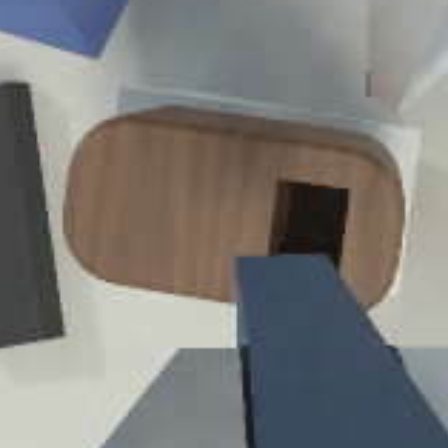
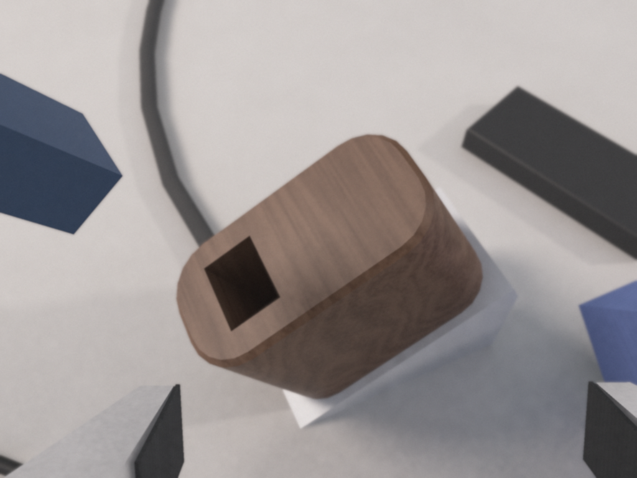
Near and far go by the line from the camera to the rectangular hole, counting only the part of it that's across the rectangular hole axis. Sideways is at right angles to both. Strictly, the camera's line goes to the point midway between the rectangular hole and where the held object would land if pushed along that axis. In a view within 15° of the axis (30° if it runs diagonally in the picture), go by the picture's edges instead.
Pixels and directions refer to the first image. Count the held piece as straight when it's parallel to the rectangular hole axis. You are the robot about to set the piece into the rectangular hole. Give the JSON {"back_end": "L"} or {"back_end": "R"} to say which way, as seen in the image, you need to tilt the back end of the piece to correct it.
{"back_end": "L"}
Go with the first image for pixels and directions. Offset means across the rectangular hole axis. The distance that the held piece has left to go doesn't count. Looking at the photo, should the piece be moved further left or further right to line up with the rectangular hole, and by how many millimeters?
Further right, 0.6 mm
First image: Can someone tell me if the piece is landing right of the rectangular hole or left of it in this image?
It's landing left of it.
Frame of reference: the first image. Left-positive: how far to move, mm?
-0.6 mm
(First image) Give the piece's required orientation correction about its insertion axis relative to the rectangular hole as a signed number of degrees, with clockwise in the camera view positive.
8°
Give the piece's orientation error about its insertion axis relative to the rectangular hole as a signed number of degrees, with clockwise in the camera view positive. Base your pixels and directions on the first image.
-8°
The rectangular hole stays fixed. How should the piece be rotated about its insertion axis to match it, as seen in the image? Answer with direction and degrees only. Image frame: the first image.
clockwise 8 degrees
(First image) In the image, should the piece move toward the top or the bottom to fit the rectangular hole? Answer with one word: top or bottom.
top
